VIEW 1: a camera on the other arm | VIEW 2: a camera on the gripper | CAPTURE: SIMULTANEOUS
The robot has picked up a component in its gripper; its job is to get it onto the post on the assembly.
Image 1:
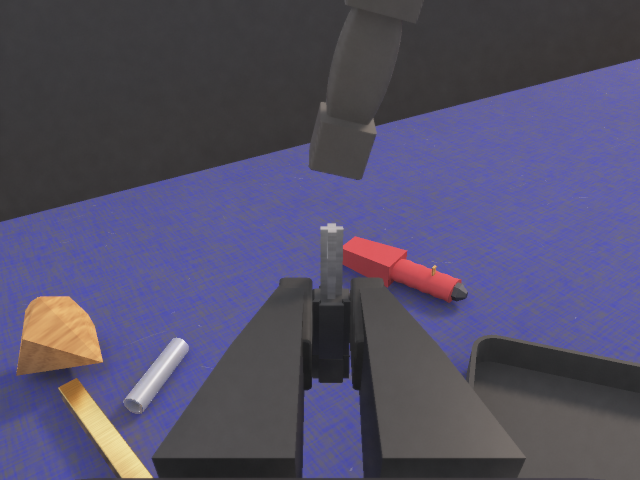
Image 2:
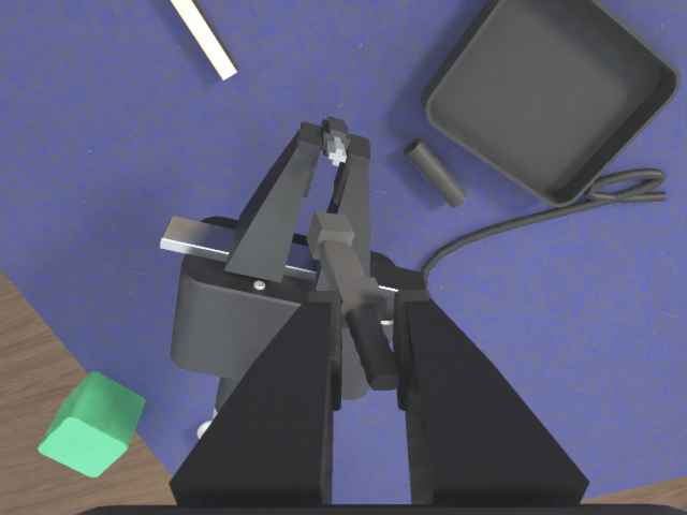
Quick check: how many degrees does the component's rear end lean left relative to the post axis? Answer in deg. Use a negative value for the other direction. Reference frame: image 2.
-9

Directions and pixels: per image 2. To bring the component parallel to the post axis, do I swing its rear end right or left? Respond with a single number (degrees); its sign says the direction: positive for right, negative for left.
-9

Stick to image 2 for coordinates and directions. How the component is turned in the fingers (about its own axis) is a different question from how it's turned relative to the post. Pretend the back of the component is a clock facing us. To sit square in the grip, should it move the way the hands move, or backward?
It should move backward, 17°.

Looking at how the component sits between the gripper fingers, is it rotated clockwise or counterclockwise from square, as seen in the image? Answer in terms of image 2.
Clockwise

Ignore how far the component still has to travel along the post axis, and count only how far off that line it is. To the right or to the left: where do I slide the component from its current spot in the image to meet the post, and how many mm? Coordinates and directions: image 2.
To the right, 7.2 mm

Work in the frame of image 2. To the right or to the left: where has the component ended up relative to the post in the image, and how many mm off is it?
To the left, 7.2 mm

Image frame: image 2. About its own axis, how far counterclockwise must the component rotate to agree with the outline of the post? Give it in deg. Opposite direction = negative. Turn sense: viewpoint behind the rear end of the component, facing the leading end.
-1

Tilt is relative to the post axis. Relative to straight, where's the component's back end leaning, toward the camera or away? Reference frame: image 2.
It's leaning away from the camera.

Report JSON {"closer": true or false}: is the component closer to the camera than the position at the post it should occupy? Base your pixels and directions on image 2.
{"closer": false}
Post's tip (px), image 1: (331, 227)
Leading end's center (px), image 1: (334, 163)
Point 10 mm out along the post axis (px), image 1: (332, 194)
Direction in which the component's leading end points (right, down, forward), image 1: [-0.24, 0.80, 0.55]
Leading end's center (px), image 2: (326, 227)
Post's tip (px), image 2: (337, 157)
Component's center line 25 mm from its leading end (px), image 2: (343, 271)
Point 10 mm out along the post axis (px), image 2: (339, 164)
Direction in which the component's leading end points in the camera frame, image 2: [-0.24, -0.60, 0.77]
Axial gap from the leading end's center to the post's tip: 24.3 mm
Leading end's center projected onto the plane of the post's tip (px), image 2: (324, 204)
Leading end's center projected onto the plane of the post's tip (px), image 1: (333, 258)
